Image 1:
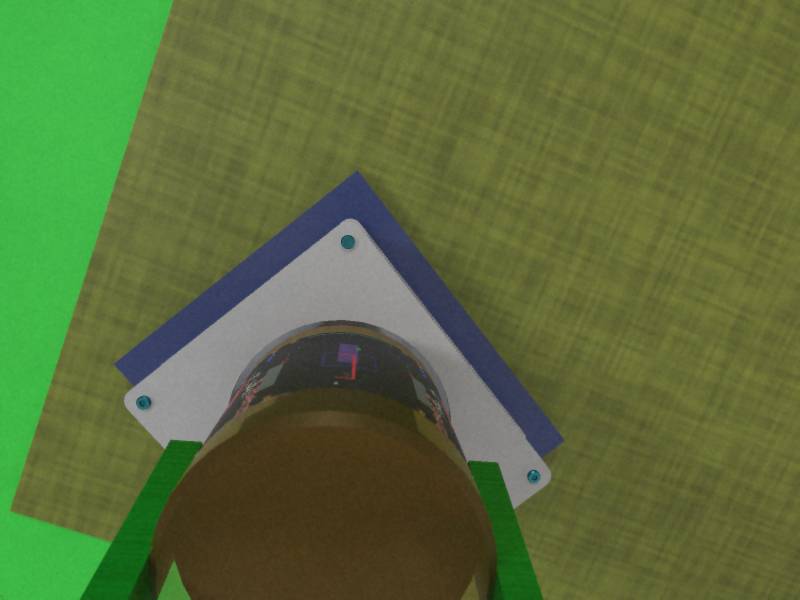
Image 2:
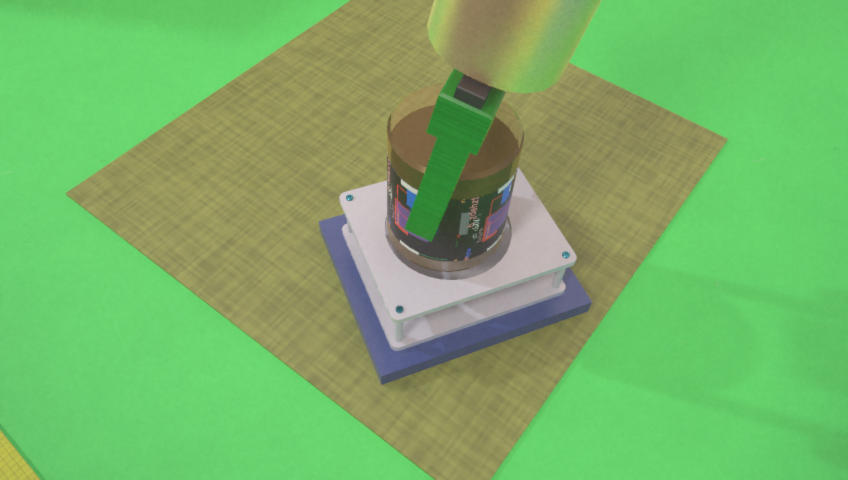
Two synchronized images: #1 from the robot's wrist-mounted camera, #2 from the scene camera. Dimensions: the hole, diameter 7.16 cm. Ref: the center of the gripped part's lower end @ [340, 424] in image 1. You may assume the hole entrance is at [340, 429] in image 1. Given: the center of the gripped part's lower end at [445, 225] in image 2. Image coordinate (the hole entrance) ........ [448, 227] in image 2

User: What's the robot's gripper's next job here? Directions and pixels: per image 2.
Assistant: It's lined up and straight, so guide it straight in.
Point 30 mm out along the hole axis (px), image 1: [335, 474]
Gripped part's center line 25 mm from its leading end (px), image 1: [337, 459]
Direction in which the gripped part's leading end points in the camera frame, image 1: [-0.07, -0.17, 0.98]
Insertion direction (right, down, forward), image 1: [-0.07, -0.17, 0.98]
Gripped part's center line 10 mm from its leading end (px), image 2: [446, 214]
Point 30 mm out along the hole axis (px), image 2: [452, 192]
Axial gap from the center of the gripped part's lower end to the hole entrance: 0.0002 m
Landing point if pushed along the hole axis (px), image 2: [445, 226]
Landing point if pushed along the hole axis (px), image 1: [340, 424]

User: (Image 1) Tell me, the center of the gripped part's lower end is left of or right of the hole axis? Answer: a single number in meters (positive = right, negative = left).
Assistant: 0.0000
